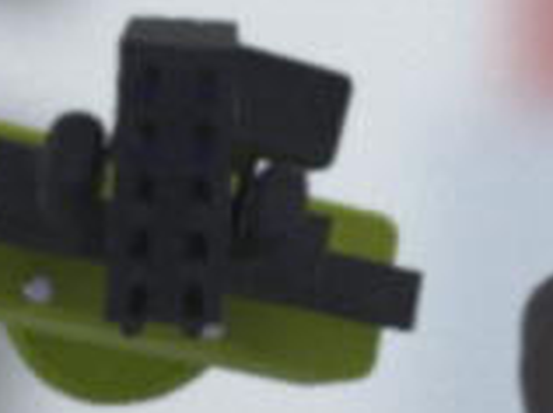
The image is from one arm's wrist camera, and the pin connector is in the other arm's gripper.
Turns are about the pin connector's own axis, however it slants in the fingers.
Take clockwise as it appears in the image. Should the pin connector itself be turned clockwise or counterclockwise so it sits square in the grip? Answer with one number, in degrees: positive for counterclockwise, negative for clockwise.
-12

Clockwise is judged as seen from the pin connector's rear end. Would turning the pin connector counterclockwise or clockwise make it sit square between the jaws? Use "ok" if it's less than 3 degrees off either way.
Counterclockwise

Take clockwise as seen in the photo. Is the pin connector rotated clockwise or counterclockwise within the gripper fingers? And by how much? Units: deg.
Counterclockwise, 12 degrees
